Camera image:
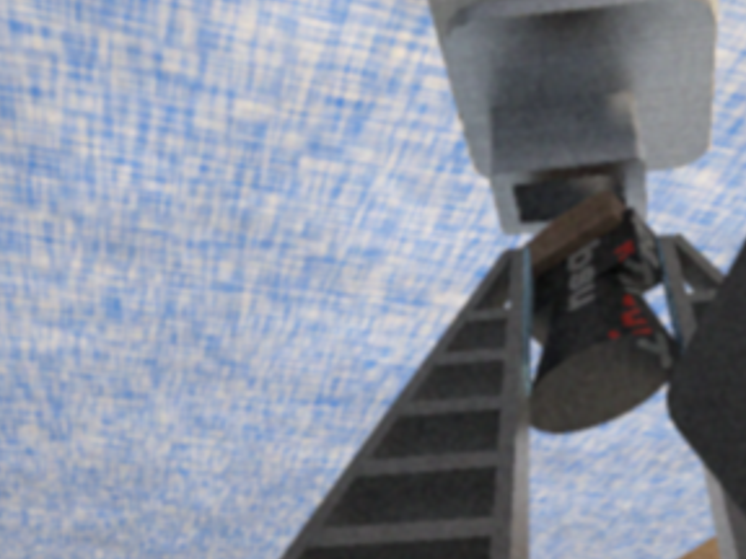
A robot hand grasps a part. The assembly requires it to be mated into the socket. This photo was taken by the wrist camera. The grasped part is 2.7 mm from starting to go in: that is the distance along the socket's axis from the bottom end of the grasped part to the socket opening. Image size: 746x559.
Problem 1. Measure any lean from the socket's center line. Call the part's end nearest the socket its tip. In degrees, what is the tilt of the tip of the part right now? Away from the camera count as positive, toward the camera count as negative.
+20.2°
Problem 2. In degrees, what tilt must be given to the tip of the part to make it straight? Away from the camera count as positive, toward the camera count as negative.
-20.2°
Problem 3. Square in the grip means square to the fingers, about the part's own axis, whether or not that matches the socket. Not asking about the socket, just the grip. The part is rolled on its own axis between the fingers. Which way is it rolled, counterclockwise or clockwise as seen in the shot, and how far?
Counterclockwise, 31.5°
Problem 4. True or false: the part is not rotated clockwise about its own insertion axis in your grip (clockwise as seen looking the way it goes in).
True
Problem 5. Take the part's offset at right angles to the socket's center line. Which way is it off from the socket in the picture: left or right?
Right
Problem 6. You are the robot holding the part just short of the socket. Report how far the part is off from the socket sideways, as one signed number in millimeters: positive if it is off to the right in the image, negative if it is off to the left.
+2.1 mm
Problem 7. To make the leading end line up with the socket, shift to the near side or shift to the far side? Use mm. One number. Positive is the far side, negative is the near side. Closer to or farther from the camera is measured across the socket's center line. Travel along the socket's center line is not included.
-3.8
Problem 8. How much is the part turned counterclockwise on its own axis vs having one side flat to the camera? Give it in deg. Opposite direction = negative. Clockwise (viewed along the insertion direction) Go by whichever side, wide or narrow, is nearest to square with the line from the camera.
32.1
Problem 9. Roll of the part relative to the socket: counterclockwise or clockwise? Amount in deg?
31.4° counterclockwise
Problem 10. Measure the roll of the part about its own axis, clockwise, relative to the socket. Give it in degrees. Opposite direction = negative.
-31.4
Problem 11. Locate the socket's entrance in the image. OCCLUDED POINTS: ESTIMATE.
(570, 200)
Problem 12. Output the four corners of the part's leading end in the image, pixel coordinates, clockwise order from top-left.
(548, 224), (595, 193), (617, 217), (570, 247)
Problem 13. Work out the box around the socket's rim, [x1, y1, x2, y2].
[511, 173, 627, 224]
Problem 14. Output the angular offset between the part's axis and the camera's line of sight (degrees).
36.6
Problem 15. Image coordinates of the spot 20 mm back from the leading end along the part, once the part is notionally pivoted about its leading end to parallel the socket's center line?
(591, 310)
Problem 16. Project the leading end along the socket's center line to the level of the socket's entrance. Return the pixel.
(581, 209)
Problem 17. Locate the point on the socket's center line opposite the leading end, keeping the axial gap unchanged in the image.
(571, 211)
